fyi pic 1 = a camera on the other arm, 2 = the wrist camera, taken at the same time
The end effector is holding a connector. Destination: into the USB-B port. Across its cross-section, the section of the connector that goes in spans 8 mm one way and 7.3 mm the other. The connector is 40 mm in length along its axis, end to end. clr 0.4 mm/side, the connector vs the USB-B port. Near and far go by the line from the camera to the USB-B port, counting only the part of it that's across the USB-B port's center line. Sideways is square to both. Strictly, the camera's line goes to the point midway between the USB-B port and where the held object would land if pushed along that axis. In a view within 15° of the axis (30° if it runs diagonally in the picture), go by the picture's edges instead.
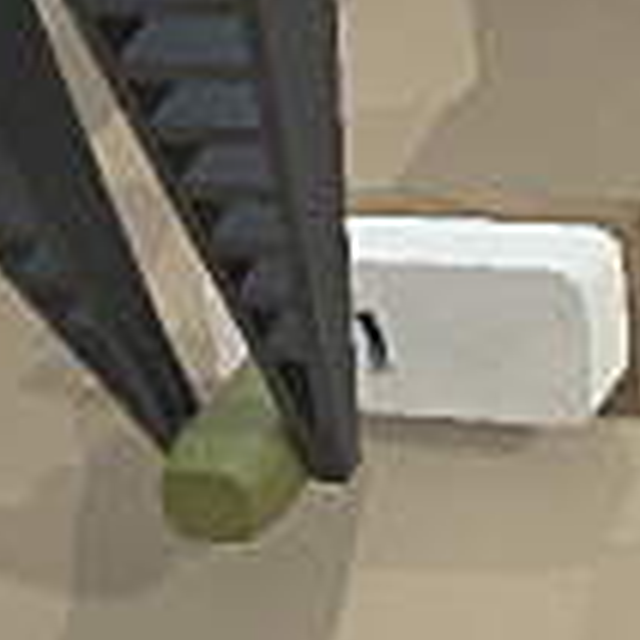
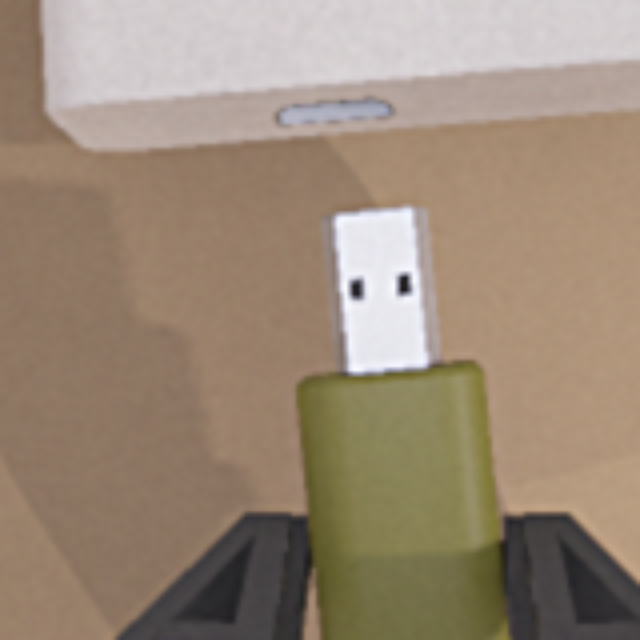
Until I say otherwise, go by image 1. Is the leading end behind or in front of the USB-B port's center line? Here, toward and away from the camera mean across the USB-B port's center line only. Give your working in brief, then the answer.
Image 1: leading end at (339,338), USB-B port at (352,340)
Image 2: leading end at (373,212), USB-B port at (333,111)
Let g be the gap along the axis, d the offset away from image 1's camera, and s the offset to the right in image 1
s ≈ -1.4 mm
In image 1 it looks 1.1 mm out along the axis: 0.57 g + 0.82 d = 1.1
In image 2 it looks 7.9 mm out along the axis: 0.98 g + 0.12 d + 0.13 s = 7.9
Solving: g = 8.8 mm, d = -4.8 mm
Final answer: In front
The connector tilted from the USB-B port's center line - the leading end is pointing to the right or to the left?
Left
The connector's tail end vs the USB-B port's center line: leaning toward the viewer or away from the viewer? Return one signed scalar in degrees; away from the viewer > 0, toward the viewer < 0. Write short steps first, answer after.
If it were straight, the connector would be seen about 35° from end-on
It's seen about 38° from end-on
Its tail end leans 38 - 35 = 3° away from the viewer, so its leading end points toward the viewer
Final answer: +3
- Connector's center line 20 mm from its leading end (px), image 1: (276,418)
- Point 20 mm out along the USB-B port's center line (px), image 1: (288,405)
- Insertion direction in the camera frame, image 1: [0.35, -0.48, 0.81]
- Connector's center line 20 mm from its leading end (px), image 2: (399,474)
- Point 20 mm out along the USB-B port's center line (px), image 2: (353,364)
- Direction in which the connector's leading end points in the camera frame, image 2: [-0.10, -0.99, 0.05]
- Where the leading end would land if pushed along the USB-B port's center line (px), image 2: (364,98)
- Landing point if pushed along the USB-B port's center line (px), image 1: (366,311)
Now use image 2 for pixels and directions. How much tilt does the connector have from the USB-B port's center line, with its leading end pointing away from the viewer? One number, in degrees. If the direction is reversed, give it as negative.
-5
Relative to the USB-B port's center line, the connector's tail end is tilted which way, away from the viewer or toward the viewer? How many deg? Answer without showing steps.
5° away
